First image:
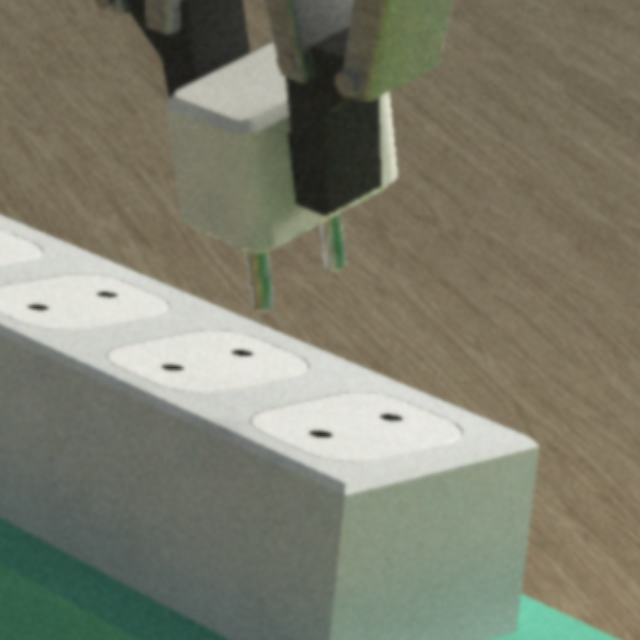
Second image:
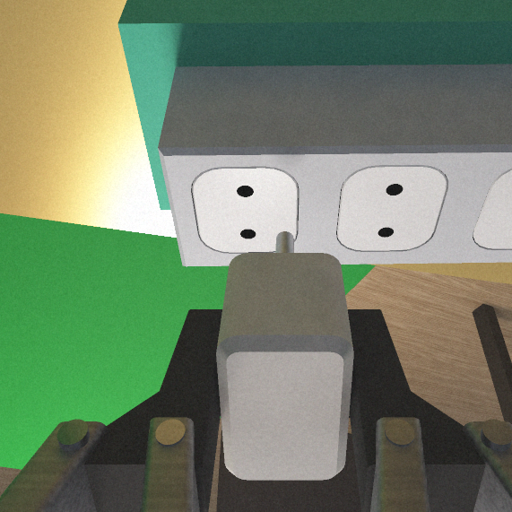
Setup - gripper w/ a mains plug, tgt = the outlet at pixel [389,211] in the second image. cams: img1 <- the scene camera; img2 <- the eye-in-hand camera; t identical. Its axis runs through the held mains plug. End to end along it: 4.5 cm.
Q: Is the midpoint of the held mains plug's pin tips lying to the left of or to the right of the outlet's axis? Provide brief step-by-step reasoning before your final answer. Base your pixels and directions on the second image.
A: Tip at (285, 268), outlet at (389, 211)
Gap along the axis ≈ 26.0 mm
Pushed straight in, it lands at (283, 194)
Its miss has a component of 103.8 px to the left
Scale that way ≈ 3.42 px/mm
Offset = 103.8 / 3.42 = 30.4 mm
Final answer: Left

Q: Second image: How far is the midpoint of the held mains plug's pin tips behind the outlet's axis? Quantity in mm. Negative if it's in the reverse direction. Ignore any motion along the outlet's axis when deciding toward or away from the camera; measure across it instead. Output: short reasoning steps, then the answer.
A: The second image: tip at (285, 268), outlet at (389, 211)
The first image: tip at (300, 287), outlet at (207, 360)
Let g be the gap along the axis, d the offset away from the second image's camera, and s the offset to the right in the second image
s ≈ -30.4 mm
In the second image it looks 9.2 mm out along the axis: 0.76 g + 0.65 d + 0.08 s = 9.2
In the first image it looks 16.3 mm across the axis (right is positive): 0.61 d - 0.79 s = 16.3
Solving: g = 26.1 mm, d = -12.6 mm
Final answer: -12.6

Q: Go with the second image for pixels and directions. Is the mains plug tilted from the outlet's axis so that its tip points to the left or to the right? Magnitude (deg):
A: 1 degree left

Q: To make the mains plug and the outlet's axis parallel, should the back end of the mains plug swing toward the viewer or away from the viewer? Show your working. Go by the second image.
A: If it were straight, the mains plug would be seen about 54° from end-on
It's seen about 37° from end-on
Its back end leans 54 - 37 = 17° toward the viewer, so its tip points away from the viewer
Final answer: Away

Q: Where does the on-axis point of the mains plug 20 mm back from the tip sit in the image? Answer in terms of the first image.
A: (289, 194)

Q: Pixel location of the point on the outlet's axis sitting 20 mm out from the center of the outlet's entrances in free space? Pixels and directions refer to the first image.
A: (216, 265)

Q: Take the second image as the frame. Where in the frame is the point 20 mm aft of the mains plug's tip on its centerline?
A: (285, 323)

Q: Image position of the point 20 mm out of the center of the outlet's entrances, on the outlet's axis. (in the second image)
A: (401, 266)

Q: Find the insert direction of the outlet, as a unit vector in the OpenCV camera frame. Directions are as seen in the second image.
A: [-0.02, -0.70, 0.72]

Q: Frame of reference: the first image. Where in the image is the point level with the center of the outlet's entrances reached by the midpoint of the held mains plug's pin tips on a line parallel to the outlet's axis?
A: (287, 415)
